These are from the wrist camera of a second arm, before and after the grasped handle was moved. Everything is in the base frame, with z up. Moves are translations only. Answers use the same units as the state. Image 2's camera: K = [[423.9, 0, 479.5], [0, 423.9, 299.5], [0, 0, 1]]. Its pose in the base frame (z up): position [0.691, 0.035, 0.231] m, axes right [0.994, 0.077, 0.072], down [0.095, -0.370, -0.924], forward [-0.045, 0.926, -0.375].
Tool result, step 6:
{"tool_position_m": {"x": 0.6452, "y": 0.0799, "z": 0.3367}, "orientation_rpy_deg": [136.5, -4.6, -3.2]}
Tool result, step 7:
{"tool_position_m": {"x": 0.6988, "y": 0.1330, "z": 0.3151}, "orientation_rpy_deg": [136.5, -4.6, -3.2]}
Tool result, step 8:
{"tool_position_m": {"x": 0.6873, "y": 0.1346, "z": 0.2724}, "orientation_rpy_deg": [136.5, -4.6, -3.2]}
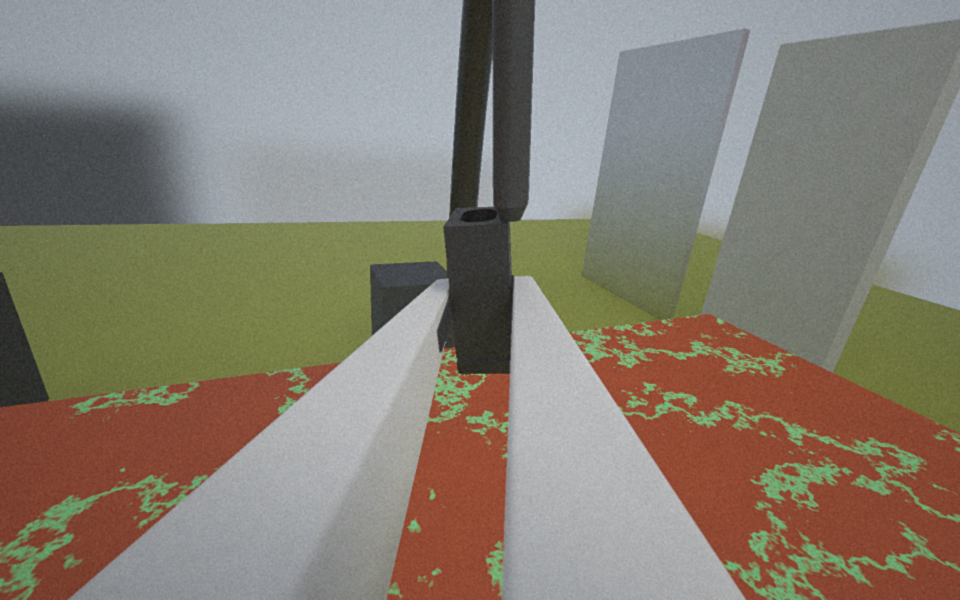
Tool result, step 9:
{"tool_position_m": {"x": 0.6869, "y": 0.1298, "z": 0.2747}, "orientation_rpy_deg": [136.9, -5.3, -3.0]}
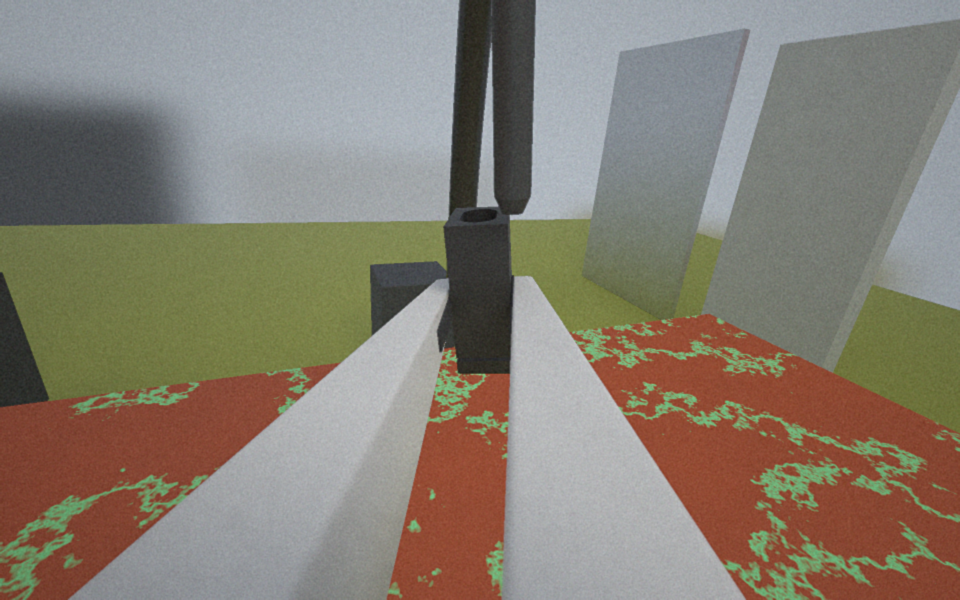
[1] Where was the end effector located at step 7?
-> {"x": 0.6988, "y": 0.1330, "z": 0.3151}

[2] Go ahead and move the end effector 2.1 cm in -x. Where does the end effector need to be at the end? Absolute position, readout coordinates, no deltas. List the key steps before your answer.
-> Now at {"x": 0.6869, "y": 0.1298, "z": 0.2747}
Move by {"x": -0.0210, "y": 0.0000, "z": 0.0000}
x: 0.6869 - 0.0210 = 0.6659
y: 0.1298 + 0.0000 = 0.1298
z: 0.2747 + 0.0000 = 0.2747
Answer: {"x": 0.6659, "y": 0.1298, "z": 0.2747}

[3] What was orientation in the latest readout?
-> [136.9, -5.3, -3.0]
